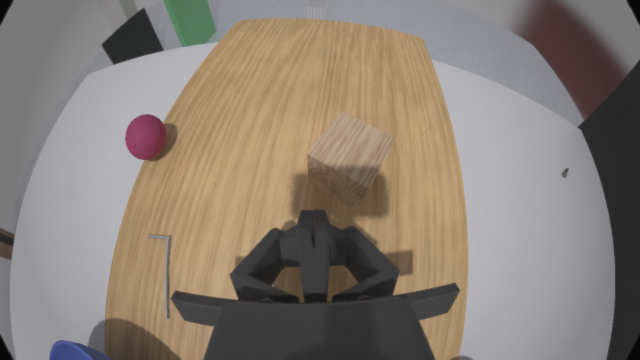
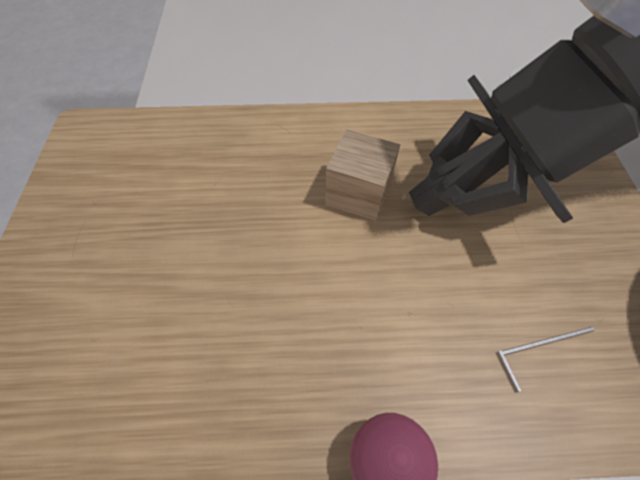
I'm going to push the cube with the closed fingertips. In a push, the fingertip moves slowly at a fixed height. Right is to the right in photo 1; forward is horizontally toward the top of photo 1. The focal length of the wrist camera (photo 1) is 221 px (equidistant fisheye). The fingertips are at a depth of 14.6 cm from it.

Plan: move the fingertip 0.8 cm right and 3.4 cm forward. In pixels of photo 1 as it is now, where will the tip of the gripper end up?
[325, 177]

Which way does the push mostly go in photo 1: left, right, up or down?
up

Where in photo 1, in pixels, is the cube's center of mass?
[349, 161]

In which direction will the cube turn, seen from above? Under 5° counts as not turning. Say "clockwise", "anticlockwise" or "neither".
clockwise
